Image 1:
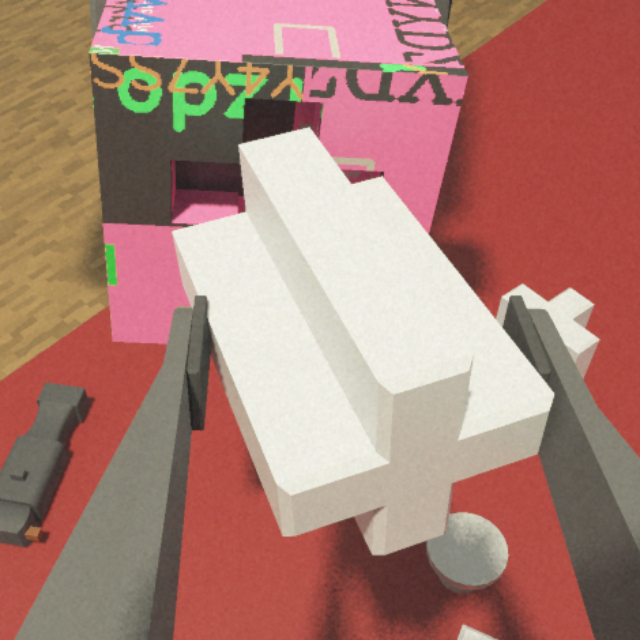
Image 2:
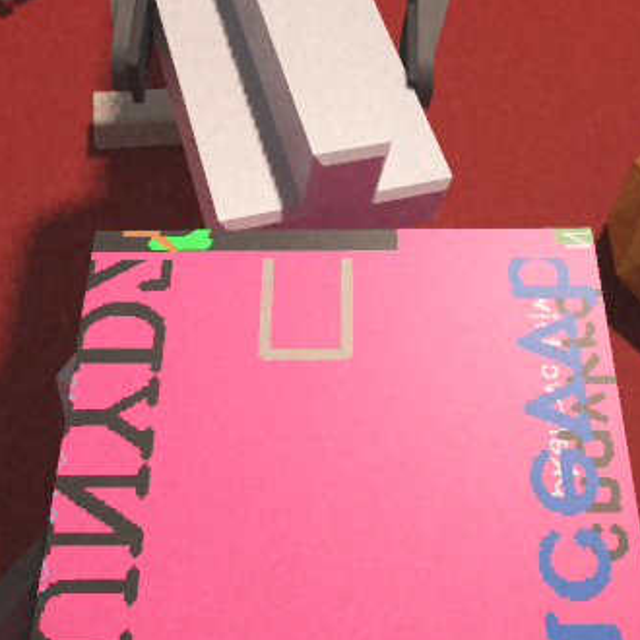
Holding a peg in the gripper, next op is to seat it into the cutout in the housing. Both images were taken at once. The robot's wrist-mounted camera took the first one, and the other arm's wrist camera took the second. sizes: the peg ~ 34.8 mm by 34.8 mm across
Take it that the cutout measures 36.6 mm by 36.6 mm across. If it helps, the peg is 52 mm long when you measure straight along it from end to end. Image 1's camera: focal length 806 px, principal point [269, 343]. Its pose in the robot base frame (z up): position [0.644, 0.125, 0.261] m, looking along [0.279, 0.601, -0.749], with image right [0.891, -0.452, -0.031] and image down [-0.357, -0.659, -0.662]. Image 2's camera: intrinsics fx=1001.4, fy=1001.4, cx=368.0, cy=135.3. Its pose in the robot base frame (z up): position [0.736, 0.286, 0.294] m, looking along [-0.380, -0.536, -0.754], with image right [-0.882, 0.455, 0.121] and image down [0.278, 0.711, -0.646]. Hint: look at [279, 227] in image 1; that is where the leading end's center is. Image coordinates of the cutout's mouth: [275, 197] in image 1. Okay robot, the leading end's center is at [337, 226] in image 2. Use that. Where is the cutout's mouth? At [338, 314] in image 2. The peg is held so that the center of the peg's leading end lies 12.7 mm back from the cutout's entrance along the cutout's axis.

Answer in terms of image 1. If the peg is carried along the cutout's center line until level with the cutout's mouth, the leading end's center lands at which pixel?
[277, 185]

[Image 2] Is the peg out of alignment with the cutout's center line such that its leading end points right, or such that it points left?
Right

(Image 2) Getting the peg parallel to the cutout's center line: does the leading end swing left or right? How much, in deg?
Left, 17.5 deg

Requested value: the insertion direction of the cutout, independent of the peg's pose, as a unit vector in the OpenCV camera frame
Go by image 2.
[0.02, 0.82, -0.57]

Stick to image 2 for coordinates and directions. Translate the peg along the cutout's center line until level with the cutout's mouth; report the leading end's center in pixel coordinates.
[337, 306]

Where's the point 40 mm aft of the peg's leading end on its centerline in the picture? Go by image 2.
[265, 25]

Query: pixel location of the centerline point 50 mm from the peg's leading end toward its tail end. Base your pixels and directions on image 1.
[415, 461]

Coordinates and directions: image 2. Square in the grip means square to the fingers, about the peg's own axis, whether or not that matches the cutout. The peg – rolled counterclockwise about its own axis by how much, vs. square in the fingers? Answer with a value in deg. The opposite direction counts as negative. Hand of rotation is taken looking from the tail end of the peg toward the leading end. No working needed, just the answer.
4.5

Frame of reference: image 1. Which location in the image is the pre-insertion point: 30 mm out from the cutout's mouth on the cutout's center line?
[280, 308]

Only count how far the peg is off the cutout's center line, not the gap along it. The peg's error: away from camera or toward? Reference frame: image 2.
Toward the camera.

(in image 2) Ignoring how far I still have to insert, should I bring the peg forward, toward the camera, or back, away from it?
I should bring it back.

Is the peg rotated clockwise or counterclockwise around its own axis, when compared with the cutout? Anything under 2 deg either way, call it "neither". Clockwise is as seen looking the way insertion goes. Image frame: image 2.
Counterclockwise

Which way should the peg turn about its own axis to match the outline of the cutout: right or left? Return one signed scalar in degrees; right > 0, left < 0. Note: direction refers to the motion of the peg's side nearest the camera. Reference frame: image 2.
-8.8

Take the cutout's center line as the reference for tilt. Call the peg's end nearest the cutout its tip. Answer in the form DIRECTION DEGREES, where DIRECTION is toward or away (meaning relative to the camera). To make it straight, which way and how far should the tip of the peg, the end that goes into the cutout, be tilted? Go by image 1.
away 2.2

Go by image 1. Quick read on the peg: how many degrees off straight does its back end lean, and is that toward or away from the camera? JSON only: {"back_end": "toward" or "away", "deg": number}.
{"back_end": "away", "deg": 2.2}

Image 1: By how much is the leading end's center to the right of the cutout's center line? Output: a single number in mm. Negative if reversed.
0.4

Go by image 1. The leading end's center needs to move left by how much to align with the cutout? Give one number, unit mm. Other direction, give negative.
0.4

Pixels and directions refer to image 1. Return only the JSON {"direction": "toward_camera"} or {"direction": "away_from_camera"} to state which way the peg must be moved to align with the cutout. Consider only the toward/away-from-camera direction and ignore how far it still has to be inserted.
{"direction": "away_from_camera"}
